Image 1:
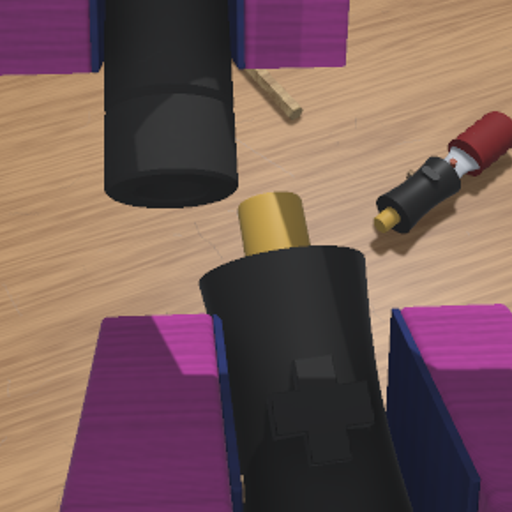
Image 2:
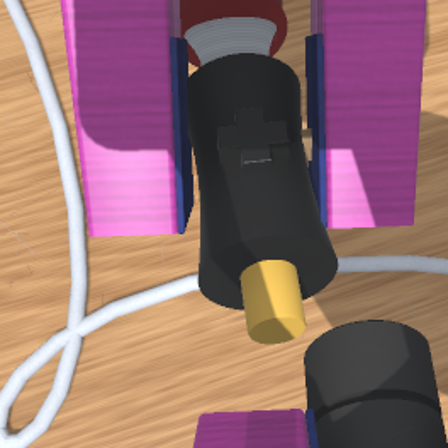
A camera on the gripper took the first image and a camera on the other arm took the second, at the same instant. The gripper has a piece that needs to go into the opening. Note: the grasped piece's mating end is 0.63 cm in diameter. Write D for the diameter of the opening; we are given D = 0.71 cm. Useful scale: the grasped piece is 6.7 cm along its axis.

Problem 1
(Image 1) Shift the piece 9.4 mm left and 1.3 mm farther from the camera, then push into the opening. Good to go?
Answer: Not yet. Tilt the piece's tail end 6 deg left and 4 deg farther from the camera, pivoting on its leading end. Then make that move, and slide it straight in.
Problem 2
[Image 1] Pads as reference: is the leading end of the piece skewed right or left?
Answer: Left
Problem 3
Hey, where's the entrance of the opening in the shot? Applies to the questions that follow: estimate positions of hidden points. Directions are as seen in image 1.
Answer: (171, 192)
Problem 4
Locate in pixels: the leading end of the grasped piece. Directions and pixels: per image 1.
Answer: (269, 203)
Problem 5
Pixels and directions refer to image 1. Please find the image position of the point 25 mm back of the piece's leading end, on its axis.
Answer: (320, 487)
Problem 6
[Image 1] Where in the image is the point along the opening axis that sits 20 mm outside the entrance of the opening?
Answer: (177, 408)
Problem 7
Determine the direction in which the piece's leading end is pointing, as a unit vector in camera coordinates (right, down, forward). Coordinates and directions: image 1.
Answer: [-0.13, -0.87, 0.47]
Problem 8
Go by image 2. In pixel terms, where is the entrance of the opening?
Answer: (366, 352)
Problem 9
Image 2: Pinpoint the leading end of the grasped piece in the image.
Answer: (277, 331)
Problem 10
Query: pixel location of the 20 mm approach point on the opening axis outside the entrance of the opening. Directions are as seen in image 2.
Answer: (347, 206)
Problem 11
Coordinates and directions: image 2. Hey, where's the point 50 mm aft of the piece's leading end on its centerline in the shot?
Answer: (227, 8)
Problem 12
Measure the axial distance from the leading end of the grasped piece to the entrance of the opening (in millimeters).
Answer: 1.9 mm
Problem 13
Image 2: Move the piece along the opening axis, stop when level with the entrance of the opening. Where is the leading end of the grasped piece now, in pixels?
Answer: (278, 346)
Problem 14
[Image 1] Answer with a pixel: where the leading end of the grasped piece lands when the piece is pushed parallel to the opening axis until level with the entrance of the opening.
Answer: (267, 184)
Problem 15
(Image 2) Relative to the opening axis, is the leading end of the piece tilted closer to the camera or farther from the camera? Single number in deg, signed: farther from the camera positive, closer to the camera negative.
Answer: +5
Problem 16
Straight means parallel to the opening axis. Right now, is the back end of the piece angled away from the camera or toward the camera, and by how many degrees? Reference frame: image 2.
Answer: Toward the camera, 5 degrees
